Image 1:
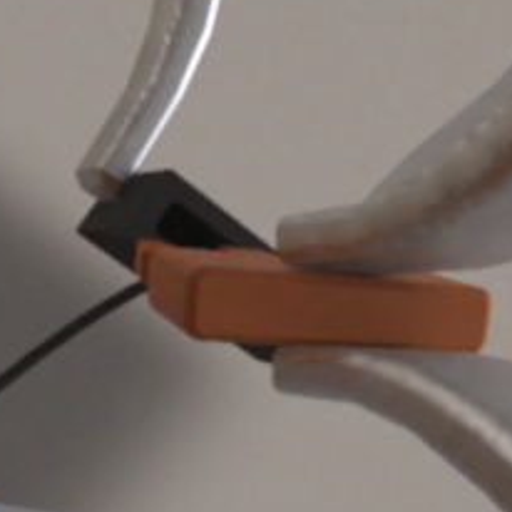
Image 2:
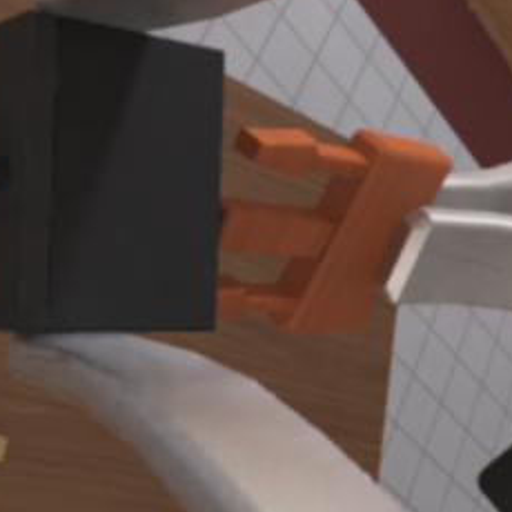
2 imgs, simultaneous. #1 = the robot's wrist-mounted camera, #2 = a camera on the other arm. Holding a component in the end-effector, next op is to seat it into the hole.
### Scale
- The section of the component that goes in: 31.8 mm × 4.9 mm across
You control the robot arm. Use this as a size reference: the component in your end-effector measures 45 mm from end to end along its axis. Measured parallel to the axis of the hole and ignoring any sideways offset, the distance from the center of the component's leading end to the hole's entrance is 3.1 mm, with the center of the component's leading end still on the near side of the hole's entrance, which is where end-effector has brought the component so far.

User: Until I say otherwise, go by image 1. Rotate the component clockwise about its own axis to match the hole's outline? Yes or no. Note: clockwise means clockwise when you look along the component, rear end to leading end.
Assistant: yes
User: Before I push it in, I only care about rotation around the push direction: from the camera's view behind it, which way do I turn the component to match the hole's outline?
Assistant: Clockwise
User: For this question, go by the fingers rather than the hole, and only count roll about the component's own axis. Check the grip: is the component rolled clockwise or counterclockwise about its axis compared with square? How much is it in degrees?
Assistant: 0.6 deg clockwise
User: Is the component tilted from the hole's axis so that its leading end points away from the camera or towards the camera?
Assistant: away
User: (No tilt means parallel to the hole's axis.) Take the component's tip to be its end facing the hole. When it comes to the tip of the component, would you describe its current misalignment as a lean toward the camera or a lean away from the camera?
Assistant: Away
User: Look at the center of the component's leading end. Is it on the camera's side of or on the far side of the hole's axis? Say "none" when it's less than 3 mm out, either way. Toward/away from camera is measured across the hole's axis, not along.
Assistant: camera's side
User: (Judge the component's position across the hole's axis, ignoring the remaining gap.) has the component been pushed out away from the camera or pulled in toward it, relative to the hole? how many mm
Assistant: pulled in toward the camera, 4 mm
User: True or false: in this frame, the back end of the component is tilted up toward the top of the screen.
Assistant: False
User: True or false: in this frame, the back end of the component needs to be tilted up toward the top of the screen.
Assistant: True
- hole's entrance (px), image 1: (251, 280)
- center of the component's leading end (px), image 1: (237, 264)
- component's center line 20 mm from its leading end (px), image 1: (280, 283)
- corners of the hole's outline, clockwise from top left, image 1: (174, 198), (341, 326), (322, 356), (151, 229)
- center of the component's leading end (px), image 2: (210, 222)
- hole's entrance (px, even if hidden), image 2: (194, 191)
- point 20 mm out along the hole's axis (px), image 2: (296, 201)
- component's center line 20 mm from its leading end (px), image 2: (300, 231)
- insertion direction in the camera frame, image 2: [-0.79, -0.04, -0.61]
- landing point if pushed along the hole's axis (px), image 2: (193, 221)
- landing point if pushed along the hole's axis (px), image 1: (229, 264)
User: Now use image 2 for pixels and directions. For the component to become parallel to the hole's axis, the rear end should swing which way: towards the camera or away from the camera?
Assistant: towards
